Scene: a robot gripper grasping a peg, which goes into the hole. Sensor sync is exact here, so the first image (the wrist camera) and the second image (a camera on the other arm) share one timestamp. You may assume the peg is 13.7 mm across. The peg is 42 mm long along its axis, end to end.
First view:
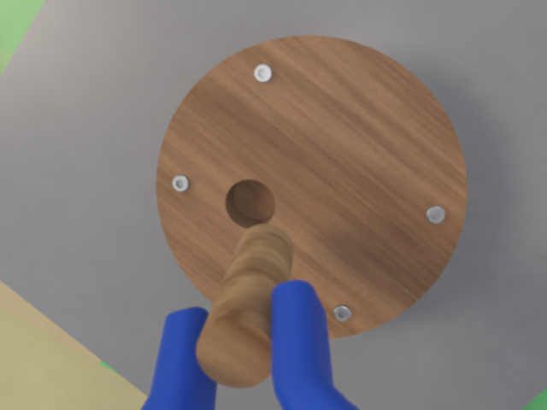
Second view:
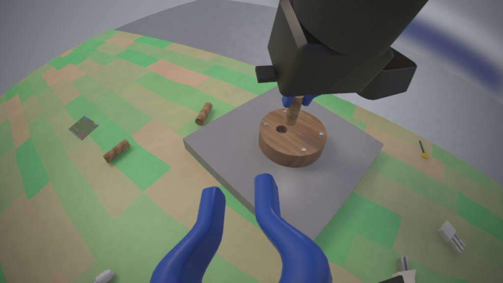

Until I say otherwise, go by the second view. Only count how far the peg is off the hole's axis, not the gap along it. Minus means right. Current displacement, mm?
-8.4 mm
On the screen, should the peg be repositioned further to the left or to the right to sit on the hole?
It should be repositioned further to the left.
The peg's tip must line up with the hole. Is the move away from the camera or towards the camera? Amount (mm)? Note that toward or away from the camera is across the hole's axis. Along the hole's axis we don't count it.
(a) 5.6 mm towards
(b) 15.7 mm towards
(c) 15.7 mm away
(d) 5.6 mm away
d
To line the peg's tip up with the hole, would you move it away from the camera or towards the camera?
Away
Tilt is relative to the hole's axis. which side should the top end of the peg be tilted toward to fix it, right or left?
left
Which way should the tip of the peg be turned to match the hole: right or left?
Right
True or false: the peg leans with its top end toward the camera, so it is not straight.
True
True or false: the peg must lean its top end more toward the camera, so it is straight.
False
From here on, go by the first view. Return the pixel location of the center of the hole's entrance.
(250, 204)
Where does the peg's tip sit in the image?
(265, 249)
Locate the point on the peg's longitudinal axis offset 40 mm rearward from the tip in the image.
(237, 347)
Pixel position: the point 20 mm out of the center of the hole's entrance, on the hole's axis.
(234, 223)
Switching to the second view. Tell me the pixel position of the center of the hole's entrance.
(281, 129)
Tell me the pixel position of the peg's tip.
(290, 121)
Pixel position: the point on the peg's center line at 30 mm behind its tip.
(295, 102)
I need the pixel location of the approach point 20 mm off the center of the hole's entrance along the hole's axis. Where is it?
(283, 116)
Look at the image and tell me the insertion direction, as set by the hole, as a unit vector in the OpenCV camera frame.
[-0.03, 0.69, 0.72]
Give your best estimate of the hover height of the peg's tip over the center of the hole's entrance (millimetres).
19.7 mm
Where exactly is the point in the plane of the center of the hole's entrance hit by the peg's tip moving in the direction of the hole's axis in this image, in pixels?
(287, 133)
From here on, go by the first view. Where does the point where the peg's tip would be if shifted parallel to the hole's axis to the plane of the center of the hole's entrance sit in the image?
(277, 227)
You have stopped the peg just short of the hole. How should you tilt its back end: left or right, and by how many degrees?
Left, 2°
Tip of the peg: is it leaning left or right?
Left.
